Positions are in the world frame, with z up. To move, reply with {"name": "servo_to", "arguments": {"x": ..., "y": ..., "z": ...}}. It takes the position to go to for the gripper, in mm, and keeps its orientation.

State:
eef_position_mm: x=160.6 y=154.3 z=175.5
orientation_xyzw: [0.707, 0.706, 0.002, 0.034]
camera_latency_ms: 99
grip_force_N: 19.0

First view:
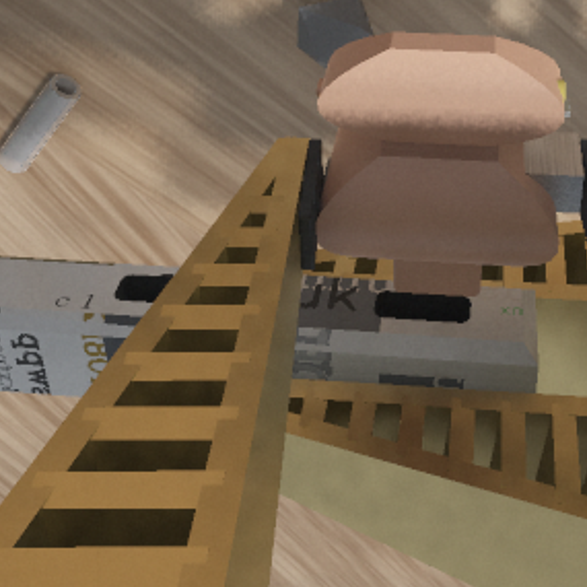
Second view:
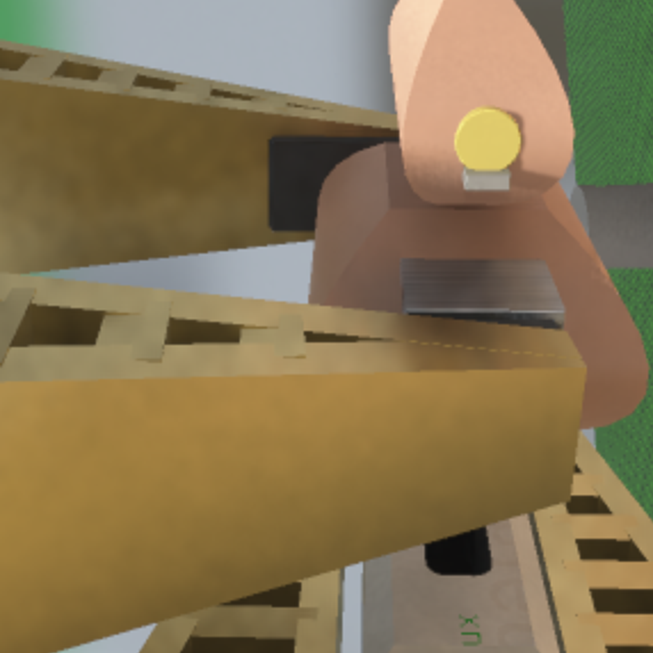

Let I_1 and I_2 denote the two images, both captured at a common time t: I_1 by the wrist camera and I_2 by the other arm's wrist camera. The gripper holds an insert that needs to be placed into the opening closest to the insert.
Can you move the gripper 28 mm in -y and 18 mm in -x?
{"name": "servo_to", "arguments": {"x": 142.6, "y": 126.3, "z": 175.5}}
